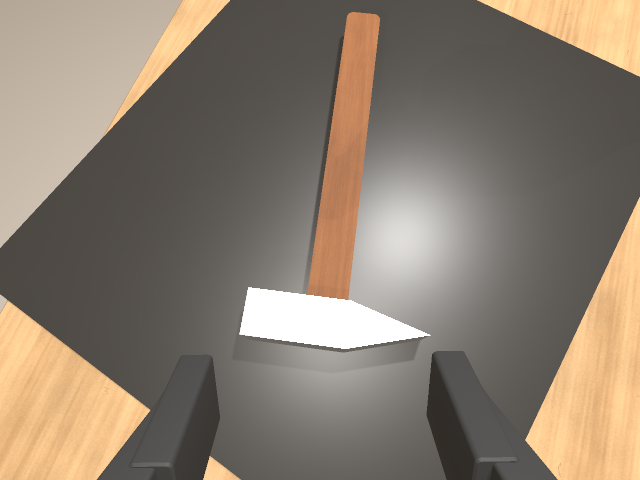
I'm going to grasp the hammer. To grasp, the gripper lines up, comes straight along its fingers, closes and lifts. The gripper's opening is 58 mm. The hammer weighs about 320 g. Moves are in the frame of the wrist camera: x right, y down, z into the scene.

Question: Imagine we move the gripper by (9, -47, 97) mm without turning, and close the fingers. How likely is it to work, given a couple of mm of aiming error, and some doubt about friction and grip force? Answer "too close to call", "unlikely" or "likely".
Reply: unlikely

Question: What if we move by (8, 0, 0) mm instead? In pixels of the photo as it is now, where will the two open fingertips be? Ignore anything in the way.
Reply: (246, 387) and (458, 384)

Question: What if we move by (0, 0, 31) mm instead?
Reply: (237, 357) and (406, 355)

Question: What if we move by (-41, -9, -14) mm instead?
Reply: (33, 371) and (273, 367)

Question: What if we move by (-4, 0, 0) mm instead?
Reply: (202, 387) and (414, 384)
